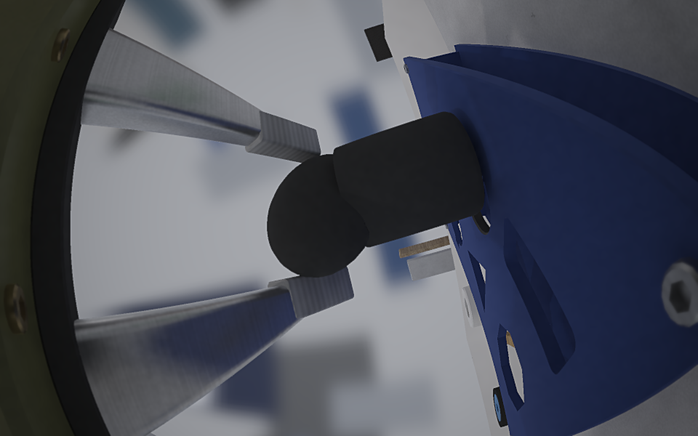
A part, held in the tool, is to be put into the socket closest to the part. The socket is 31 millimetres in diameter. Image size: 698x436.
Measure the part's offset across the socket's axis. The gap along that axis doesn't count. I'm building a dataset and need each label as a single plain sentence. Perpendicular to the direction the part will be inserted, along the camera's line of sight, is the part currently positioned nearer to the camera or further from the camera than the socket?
It is positioned nearer to the camera.
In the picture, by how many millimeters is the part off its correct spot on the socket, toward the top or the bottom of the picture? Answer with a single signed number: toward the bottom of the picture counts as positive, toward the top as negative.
-7.6 mm
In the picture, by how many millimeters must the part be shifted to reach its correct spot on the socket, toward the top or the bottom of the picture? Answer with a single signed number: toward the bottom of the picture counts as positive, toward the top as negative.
+7.6 mm
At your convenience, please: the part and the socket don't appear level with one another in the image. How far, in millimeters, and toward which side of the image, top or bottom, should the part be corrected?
Toward the bottom, 7.6 mm
